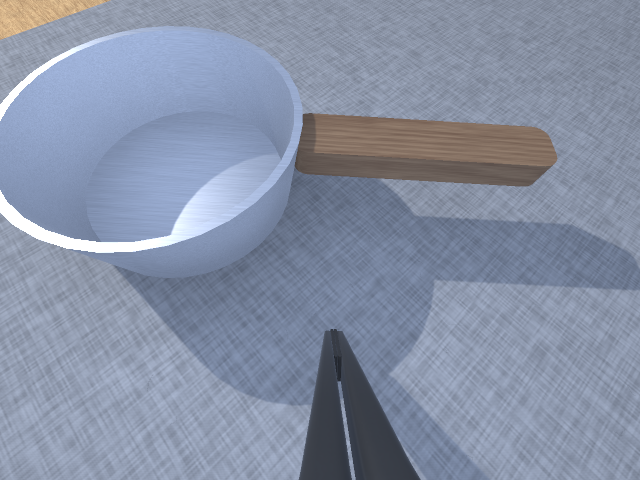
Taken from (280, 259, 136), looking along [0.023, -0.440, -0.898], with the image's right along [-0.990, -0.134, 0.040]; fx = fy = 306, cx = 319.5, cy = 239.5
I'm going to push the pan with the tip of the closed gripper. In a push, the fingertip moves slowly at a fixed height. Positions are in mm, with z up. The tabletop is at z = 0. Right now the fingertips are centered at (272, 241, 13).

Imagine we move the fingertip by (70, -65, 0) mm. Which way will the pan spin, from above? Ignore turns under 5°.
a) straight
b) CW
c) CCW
a

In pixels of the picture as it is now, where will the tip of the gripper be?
(206, 181)

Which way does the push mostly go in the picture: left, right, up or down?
up

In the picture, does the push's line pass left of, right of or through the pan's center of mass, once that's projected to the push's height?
Through it

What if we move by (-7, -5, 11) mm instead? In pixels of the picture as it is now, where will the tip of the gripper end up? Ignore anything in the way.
(357, 324)
